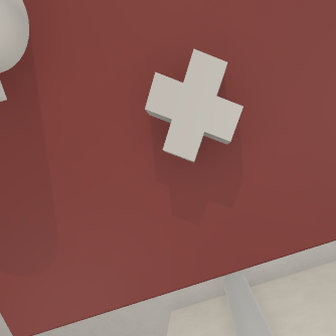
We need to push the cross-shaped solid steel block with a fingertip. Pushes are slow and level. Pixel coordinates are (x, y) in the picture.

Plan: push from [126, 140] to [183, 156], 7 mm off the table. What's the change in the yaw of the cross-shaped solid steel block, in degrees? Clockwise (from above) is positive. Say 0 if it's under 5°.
-28
